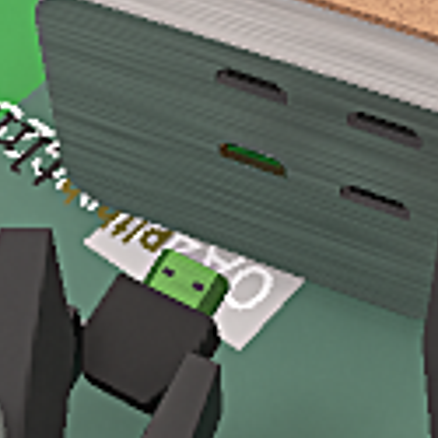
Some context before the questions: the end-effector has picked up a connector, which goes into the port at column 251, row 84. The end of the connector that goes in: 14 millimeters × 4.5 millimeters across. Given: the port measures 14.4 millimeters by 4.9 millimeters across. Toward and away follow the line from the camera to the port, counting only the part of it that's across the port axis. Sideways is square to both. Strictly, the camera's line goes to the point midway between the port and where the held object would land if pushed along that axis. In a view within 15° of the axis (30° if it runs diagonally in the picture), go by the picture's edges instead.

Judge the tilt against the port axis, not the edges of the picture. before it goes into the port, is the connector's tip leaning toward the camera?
yes
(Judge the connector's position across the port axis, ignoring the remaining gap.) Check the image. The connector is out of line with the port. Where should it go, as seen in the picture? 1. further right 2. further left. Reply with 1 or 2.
2
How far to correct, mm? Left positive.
8.1 mm
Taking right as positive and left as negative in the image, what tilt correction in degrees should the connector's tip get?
-2°
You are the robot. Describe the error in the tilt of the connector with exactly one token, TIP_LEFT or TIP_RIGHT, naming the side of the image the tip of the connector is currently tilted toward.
TIP_RIGHT
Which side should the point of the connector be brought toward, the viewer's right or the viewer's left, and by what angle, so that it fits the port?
The viewer's left, 2°
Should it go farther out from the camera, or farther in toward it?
Farther in toward the camera, 14.7 mm.
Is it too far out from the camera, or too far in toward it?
Too far out from the camera, 14.7 mm.
